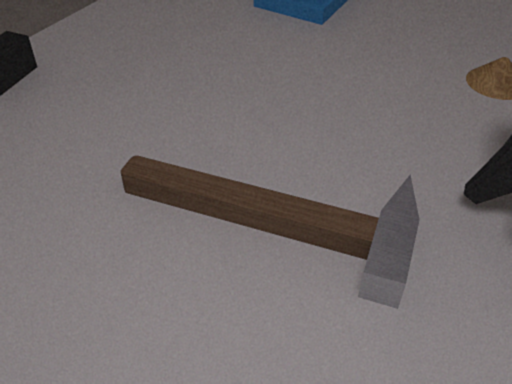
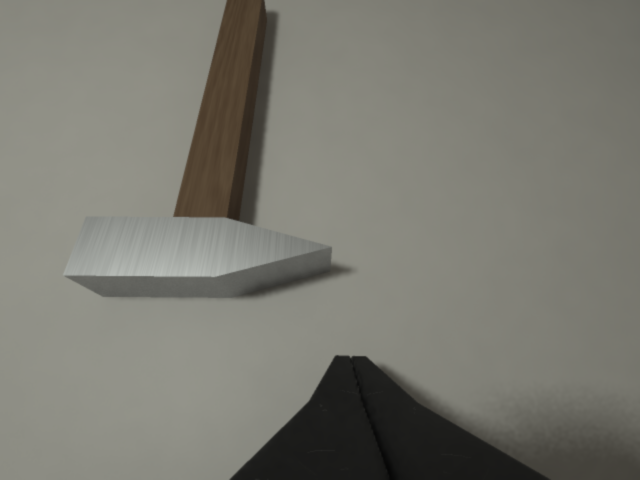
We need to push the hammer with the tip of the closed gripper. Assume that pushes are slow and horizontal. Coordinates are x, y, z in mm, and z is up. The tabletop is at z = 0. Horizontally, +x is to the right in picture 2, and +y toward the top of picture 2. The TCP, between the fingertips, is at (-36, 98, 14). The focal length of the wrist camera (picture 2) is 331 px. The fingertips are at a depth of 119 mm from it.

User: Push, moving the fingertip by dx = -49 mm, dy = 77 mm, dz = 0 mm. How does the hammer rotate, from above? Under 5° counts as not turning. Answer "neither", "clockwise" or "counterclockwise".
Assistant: counterclockwise

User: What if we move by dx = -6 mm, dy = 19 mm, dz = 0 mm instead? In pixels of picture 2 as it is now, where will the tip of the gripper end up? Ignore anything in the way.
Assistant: (332, 319)

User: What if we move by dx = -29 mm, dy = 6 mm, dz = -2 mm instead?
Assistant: (271, 355)
